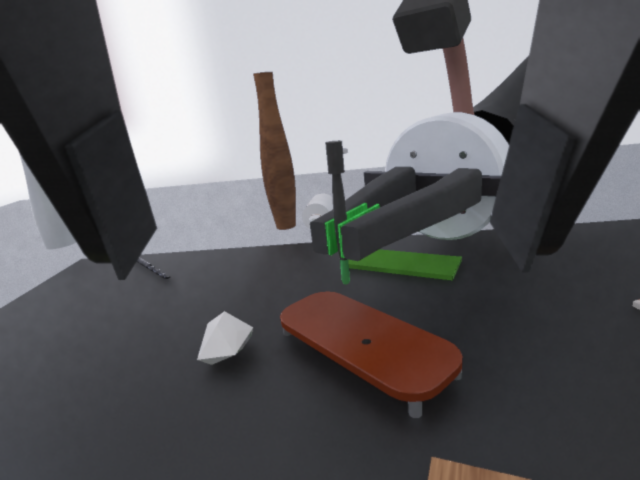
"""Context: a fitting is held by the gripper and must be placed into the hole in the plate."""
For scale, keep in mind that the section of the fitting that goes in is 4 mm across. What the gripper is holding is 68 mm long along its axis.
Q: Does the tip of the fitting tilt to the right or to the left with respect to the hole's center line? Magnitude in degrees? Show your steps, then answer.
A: Tip at (346, 283)
50 mm back along its center line: (337, 183)
If it were straight, that would be at (335, 183)
The difference has a component of 1.4 px to the right
At about 2.22 px/mm, that's 1.4 / 2.22 = 0.6 mm
Its rear end leans asin(0.6 / 50) = 1° that way, so its tip points to the left
So: left, 1 deg

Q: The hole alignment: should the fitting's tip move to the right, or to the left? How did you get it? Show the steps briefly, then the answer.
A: Tip at (346, 283), hole at (366, 341)
Gap along the axis ≈ 17.0 mm
Pushed straight in, it lands at (349, 313)
Its miss has a component of 14.4 px to the left
Scale that way ≈ 2.1 px/mm
Offset = 14.4 / 2.1 = 6.9 mm
So: right

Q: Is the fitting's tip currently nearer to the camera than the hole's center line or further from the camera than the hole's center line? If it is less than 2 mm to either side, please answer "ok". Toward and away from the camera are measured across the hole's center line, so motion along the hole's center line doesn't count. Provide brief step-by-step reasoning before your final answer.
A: Tip at (346, 283), hole at (366, 341)
Gap along the axis ≈ 17.0 mm
Pushed straight in, it lands at (349, 313)
Its miss has a component of 29.7 px further from the camera
Scale that way ≈ 1.18 px/mm
Offset = 29.7 / 1.18 = 25.2 mm
So: further

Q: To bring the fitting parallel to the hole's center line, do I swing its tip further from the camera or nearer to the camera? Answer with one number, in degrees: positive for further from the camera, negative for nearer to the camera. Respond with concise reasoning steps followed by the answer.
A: If it were straight, the fitting would be seen about 63° from end-on
It's seen about 64° from end-on
Its rear end leans 64 - 63 = 1° further from the camera, so its tip points nearer to the camera
So: 1

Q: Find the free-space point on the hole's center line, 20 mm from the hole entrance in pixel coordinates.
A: (362, 302)

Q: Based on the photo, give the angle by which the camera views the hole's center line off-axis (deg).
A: 55 deg

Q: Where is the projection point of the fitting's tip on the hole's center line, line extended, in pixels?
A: (363, 308)

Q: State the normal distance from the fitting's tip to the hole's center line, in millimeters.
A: 26.2 mm
